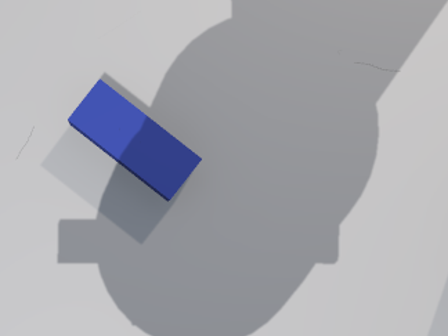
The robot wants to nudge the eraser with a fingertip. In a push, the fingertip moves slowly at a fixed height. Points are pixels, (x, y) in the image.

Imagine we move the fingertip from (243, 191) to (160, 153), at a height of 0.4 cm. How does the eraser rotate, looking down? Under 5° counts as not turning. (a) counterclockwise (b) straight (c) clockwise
b

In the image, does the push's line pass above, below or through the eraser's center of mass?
Through it

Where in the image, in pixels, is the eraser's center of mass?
(134, 141)
